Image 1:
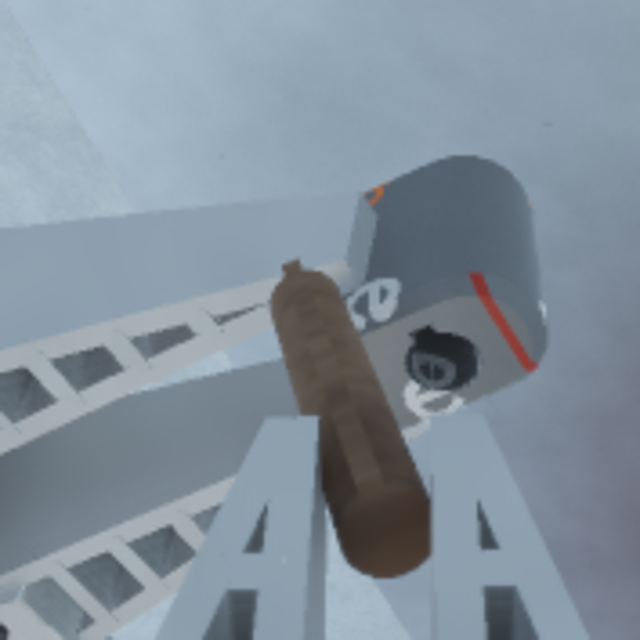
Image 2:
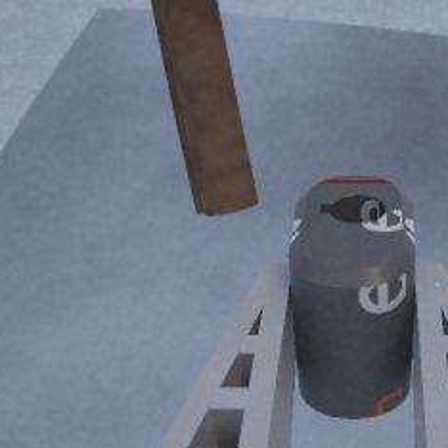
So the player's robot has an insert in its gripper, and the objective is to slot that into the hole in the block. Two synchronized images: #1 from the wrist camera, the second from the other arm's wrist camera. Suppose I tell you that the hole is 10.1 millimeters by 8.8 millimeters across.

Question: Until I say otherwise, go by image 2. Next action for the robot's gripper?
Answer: Swing the insert's back end 8.0° right and 18.3° closer to the camera, pivoting on its leading end. Twist it 11.9° counterclockwise, as seen from its back end. Shift the insert 19 mm right and 6 mm farther from the camera. Then guide it straight in.
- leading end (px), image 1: (305, 304)
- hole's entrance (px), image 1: (443, 363)
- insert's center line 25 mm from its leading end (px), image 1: (337, 392)
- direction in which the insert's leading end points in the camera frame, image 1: [-0.21, -0.46, 0.86]
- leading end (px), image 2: (231, 207)
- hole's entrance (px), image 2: (357, 208)
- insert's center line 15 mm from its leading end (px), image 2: (210, 107)
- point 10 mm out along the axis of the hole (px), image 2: (356, 150)
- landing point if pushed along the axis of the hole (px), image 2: (234, 234)
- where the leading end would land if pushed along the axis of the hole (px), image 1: (307, 279)

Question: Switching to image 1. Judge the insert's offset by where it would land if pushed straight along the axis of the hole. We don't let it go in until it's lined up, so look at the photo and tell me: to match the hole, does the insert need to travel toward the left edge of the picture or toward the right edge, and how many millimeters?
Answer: Toward the right edge, 16 mm

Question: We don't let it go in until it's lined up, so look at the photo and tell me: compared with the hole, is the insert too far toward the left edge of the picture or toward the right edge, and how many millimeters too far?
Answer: Toward the left edge, 16 mm
